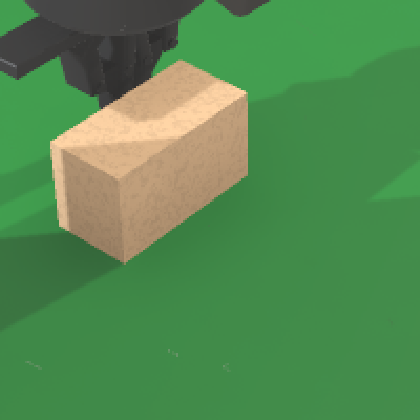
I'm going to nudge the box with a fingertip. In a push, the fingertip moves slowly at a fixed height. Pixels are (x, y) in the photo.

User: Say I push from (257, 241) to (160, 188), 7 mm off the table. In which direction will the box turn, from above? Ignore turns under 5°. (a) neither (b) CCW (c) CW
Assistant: a
